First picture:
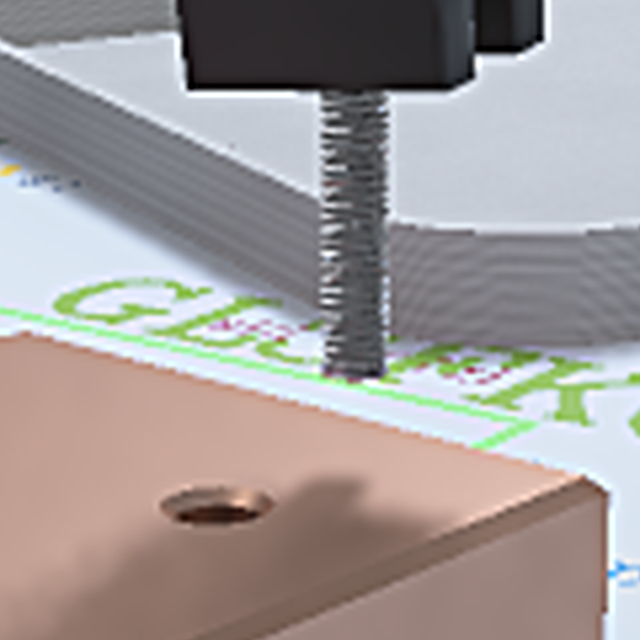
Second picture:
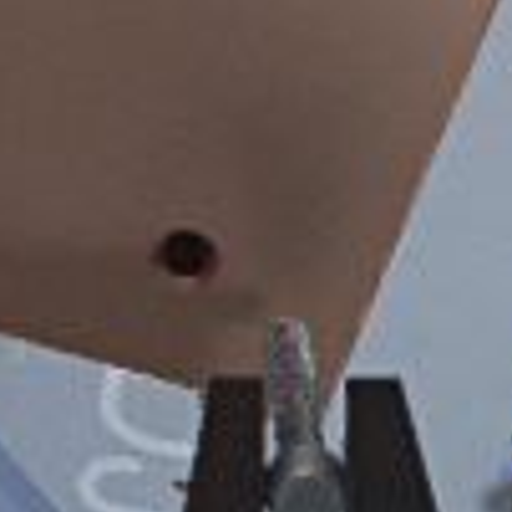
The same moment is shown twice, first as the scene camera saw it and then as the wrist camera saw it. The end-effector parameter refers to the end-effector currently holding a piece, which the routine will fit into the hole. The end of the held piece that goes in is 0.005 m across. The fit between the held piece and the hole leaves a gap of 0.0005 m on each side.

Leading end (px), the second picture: (284, 335)
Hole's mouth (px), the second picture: (184, 259)
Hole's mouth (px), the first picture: (216, 505)
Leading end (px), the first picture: (354, 375)
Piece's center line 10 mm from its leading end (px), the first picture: (354, 233)
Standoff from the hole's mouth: 6.7 mm
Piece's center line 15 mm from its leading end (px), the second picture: (295, 415)
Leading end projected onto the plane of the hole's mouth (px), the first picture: (355, 465)

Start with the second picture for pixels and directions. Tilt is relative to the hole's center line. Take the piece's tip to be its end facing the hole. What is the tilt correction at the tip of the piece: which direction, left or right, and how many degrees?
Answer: Right, 4°

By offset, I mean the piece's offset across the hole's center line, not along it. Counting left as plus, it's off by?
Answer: -11.6 mm
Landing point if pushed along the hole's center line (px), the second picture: (284, 303)
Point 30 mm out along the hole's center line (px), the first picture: (200, 66)

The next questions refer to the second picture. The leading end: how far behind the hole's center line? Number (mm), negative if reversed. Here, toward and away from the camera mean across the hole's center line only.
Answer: 5.3
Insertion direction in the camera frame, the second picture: [0.00, -0.41, 0.91]
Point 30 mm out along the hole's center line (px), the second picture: (169, 418)

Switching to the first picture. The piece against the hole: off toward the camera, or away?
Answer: away
